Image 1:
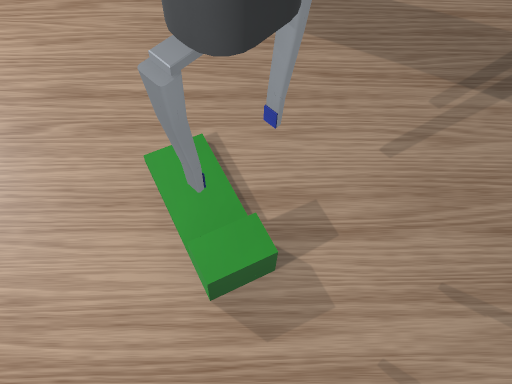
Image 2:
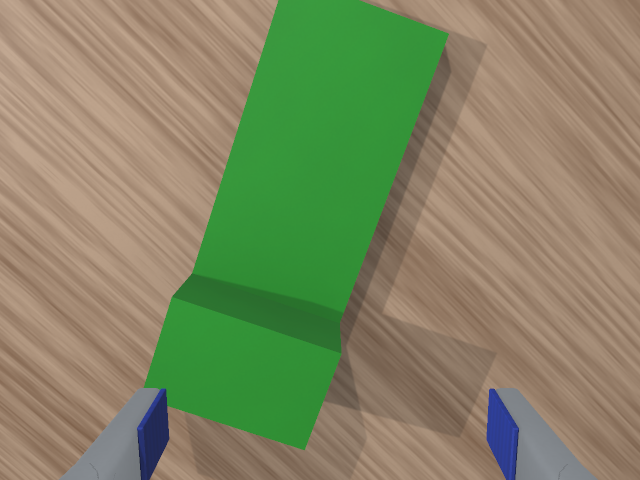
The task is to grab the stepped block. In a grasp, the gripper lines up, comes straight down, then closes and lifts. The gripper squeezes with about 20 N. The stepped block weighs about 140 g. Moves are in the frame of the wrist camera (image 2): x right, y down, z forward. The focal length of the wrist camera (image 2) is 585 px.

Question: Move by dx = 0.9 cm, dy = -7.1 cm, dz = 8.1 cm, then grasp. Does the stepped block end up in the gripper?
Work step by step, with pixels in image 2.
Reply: Open fingertips: [256, 140] and [447, 139]
Their height above the table: 1.7 cm
Way in: clear.
Between the pads: nothing. They close 0.7 cm short of it.
Answer: No
